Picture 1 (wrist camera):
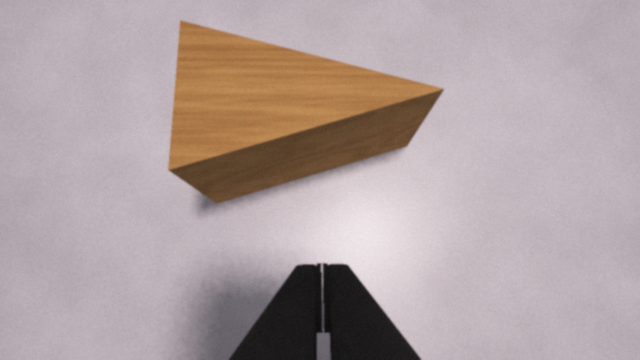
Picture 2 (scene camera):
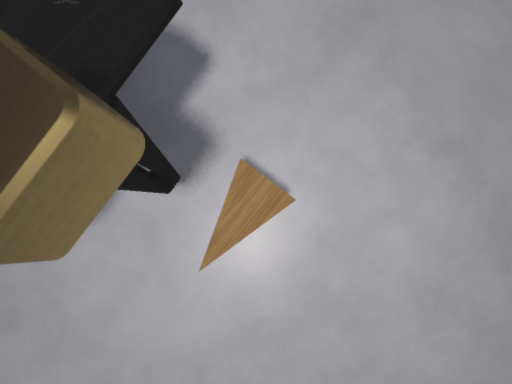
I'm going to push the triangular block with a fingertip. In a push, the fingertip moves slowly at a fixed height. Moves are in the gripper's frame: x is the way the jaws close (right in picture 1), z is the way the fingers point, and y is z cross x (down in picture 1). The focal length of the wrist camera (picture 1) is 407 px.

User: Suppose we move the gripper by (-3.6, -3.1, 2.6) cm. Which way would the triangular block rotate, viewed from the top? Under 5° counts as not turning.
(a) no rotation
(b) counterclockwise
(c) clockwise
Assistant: c

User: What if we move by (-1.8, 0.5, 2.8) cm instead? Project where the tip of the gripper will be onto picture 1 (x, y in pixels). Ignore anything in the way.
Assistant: (260, 222)
